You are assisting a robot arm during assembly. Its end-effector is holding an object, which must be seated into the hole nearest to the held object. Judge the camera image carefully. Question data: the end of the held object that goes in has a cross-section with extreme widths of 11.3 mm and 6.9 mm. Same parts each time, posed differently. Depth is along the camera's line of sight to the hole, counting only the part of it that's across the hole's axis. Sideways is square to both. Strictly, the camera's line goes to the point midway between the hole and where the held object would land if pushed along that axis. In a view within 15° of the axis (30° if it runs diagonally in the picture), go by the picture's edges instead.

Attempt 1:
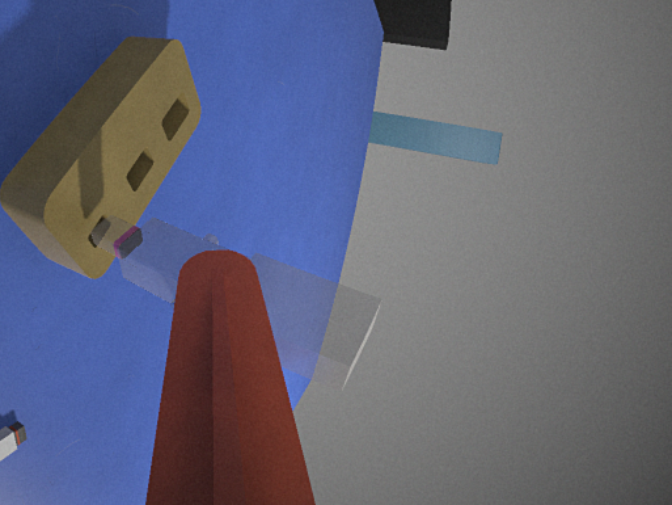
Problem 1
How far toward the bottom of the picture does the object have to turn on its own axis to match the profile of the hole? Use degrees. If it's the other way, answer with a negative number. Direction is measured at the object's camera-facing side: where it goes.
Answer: 17
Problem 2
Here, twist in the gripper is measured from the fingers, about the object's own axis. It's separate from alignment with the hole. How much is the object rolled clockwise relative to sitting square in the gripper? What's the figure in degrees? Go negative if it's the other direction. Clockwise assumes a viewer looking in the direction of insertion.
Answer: 0
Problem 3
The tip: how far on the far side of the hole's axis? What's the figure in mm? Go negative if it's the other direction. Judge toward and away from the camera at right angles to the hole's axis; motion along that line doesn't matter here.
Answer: -5.0
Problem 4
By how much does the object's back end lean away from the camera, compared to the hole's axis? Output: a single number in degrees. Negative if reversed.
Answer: -2
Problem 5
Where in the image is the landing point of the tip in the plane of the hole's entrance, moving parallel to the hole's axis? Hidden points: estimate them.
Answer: [93, 225]

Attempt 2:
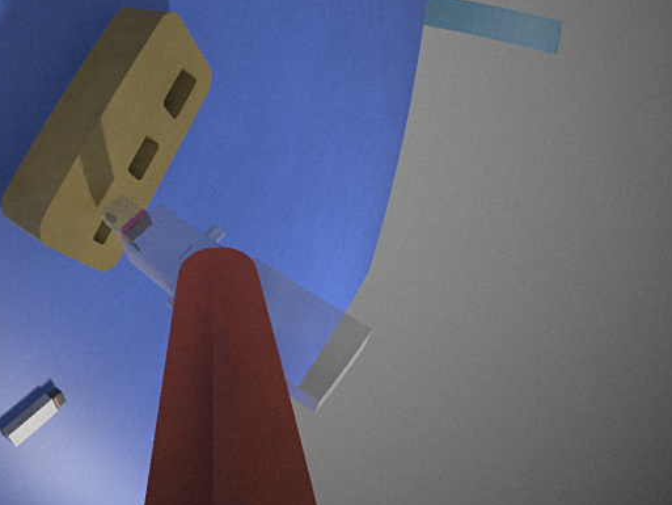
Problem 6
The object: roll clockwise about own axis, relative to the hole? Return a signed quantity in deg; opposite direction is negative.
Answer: 21
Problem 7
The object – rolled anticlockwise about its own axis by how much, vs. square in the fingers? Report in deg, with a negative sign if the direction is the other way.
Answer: 11
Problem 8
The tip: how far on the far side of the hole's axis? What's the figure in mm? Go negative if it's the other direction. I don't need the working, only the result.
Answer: -5.6
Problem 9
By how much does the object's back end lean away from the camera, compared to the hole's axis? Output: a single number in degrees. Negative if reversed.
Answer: -1
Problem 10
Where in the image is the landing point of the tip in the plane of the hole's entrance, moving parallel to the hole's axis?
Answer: [106, 205]

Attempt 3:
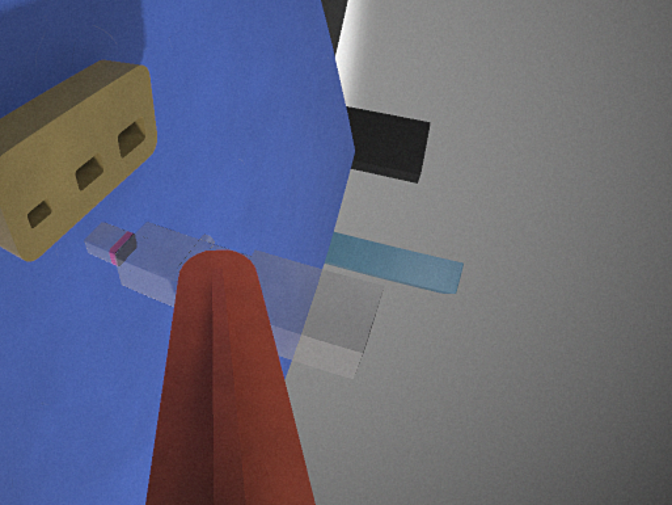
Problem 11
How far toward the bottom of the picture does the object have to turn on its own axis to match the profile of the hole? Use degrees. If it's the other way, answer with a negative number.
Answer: 0
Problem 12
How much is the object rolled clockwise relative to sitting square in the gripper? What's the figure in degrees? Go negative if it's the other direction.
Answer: 0
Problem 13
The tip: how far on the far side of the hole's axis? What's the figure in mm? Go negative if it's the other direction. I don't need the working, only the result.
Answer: 0.2
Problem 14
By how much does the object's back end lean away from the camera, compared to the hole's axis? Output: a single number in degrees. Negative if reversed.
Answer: 0
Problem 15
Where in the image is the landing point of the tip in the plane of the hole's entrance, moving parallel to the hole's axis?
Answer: [40, 213]

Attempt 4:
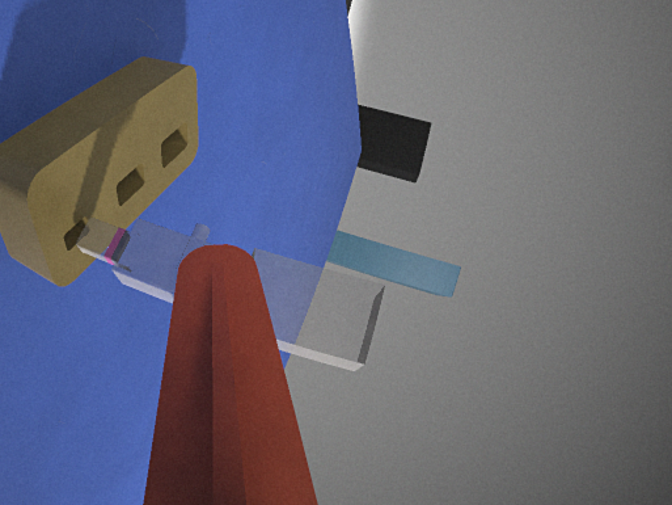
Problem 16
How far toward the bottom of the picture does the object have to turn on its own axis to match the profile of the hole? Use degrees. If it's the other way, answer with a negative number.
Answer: -21
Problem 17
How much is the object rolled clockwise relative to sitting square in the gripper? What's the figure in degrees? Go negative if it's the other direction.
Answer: -21
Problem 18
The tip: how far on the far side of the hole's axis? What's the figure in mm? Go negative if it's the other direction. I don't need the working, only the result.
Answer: 0.8
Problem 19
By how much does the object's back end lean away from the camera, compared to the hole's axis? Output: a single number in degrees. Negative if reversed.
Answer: 7
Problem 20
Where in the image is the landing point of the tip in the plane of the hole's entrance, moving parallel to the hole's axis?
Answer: [79, 231]

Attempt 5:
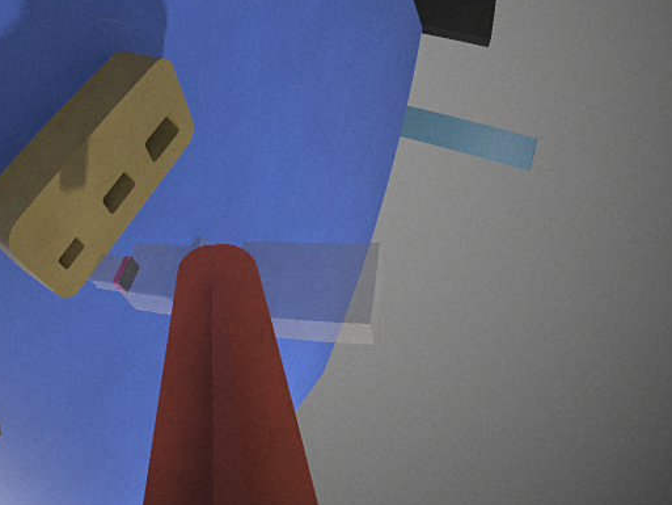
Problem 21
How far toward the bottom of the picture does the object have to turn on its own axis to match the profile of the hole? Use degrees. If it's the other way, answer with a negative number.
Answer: 3
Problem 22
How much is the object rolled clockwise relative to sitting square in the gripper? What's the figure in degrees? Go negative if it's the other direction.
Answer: -14
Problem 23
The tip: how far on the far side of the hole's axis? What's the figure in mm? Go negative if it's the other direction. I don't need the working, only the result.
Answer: 1.8
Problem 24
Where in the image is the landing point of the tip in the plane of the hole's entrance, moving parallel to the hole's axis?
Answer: [74, 255]

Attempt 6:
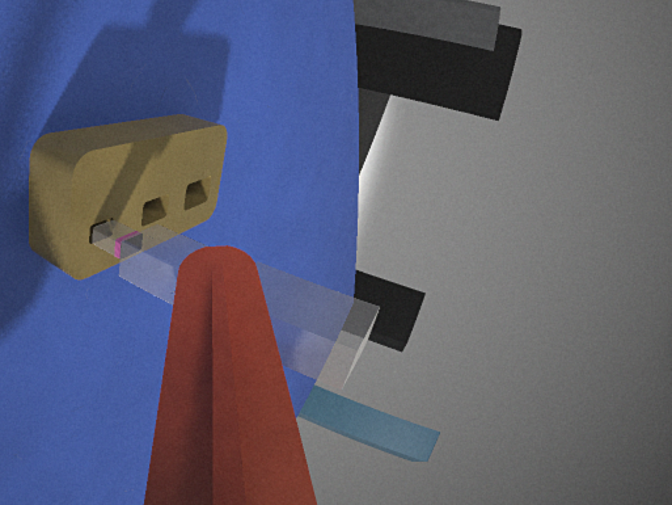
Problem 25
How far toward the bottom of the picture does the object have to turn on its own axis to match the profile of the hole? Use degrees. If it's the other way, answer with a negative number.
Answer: 0
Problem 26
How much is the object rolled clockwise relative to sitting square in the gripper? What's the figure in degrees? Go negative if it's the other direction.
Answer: 20
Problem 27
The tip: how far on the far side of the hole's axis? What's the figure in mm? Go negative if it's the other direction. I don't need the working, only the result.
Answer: 0.0
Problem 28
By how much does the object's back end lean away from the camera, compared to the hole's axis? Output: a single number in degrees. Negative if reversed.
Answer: 0
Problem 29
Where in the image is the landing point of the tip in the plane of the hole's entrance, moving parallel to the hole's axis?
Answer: [101, 230]

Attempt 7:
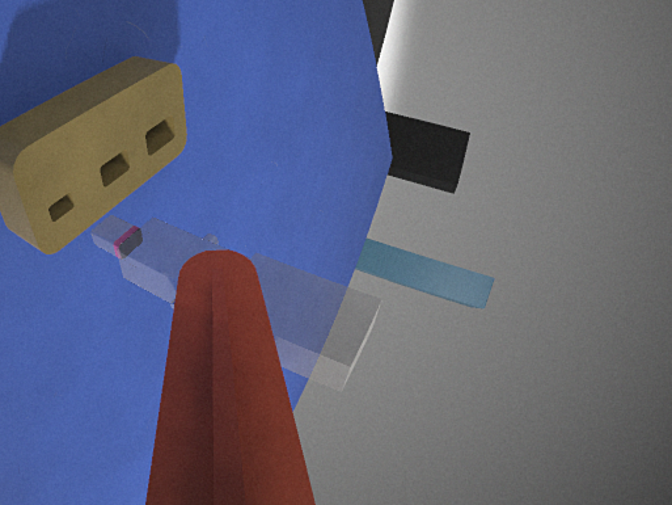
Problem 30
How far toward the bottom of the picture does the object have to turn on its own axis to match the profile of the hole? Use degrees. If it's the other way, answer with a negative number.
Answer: 0
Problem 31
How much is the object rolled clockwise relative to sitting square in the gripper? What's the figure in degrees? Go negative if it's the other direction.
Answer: 0
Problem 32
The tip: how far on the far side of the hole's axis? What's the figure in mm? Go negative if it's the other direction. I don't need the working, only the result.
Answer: 0.0
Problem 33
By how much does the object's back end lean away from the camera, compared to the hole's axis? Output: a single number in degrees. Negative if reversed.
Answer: 0
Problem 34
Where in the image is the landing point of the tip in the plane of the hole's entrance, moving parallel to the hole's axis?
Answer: [61, 207]

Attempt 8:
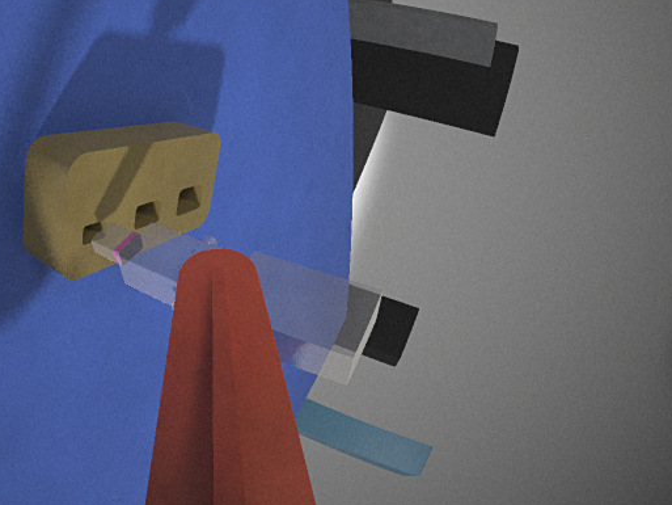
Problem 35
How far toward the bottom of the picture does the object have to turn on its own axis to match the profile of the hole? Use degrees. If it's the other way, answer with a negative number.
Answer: -22
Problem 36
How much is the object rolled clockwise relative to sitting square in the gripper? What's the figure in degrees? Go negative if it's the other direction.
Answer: 0
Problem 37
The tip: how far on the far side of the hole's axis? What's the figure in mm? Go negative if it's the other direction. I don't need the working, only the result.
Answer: -0.1
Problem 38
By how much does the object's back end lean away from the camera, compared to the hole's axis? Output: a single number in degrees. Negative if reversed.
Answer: -2
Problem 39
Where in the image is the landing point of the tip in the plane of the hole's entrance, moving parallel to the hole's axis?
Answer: [94, 232]
